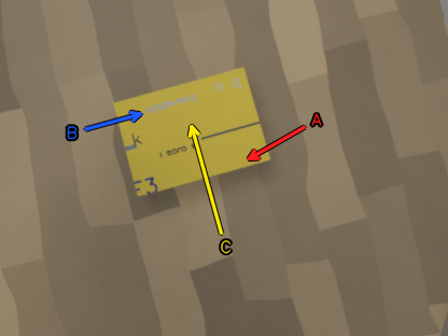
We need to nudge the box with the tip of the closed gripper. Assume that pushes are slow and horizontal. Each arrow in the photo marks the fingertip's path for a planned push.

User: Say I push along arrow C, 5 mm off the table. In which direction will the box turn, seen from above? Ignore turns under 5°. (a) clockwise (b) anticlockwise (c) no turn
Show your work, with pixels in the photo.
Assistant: The push goes from (221, 233) to (191, 126).
In the photo, it goes mostly up.
The center of mass is at (193, 133).
The push's line passes through the center of mass.
Pushing up, through the center of mass, slides it with almost no turn.
Answer: c
